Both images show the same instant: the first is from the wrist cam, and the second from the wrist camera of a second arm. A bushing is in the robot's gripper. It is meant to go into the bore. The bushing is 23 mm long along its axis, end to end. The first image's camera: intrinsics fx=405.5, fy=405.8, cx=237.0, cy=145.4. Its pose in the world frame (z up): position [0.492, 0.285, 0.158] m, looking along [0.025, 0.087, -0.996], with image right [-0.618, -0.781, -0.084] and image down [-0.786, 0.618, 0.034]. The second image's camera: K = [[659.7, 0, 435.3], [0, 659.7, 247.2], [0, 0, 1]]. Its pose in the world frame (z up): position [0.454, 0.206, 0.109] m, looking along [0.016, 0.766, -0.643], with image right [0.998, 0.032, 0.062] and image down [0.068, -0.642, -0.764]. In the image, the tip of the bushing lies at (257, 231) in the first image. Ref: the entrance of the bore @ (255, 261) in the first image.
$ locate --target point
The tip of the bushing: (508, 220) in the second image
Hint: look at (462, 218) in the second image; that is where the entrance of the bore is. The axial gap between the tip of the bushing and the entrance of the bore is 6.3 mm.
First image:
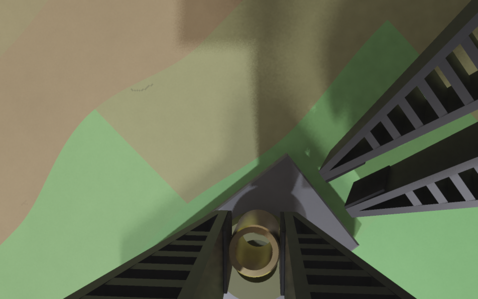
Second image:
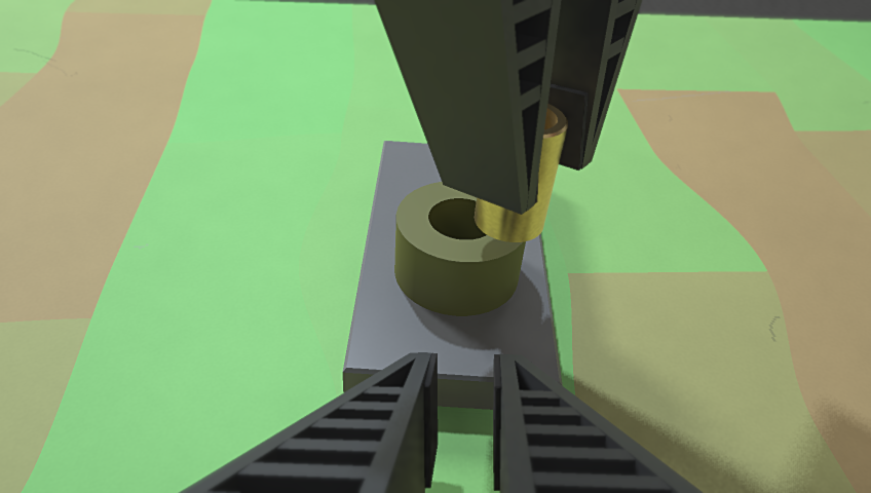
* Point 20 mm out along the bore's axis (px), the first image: (253, 283)
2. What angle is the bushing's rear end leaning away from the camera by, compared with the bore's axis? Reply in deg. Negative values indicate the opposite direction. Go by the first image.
-1
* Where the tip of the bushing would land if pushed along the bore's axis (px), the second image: (504, 245)
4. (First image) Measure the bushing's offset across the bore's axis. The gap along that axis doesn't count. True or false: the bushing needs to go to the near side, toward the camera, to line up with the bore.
False
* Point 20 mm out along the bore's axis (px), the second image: (471, 135)
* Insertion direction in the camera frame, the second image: [-0.06, 0.76, 0.64]
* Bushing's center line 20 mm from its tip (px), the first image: (254, 248)
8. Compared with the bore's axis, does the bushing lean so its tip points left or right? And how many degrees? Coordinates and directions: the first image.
Right, 1 degree
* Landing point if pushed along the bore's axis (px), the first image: (258, 226)
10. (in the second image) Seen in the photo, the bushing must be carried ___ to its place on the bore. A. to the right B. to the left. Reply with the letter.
B
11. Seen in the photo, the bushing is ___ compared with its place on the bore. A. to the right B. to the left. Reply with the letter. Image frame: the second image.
A
